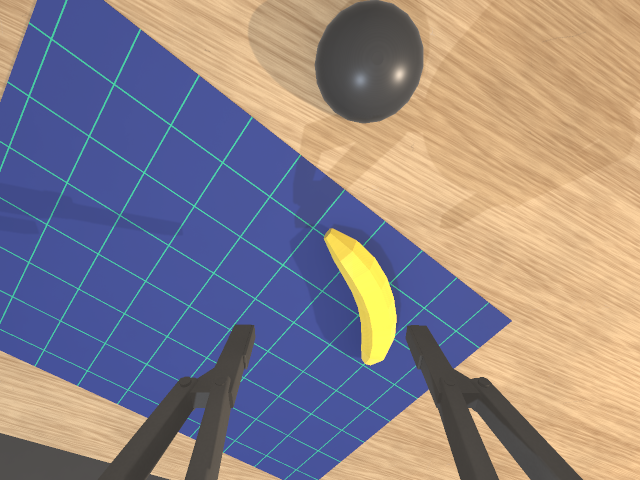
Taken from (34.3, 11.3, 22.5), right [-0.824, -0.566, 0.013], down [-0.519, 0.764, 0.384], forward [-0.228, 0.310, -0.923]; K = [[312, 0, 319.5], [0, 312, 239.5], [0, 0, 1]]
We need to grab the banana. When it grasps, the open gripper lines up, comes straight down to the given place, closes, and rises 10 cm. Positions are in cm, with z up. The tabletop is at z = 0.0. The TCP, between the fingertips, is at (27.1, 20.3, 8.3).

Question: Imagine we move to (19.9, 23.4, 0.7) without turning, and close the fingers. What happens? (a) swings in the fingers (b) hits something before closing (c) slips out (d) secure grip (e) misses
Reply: d

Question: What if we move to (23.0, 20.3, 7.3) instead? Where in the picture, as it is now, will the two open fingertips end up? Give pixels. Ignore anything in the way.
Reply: (316, 350) and (452, 351)

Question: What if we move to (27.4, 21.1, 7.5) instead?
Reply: (246, 328) and (390, 329)

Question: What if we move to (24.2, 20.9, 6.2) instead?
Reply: (296, 337) and (426, 338)

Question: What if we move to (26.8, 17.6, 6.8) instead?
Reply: (288, 285) and (434, 286)
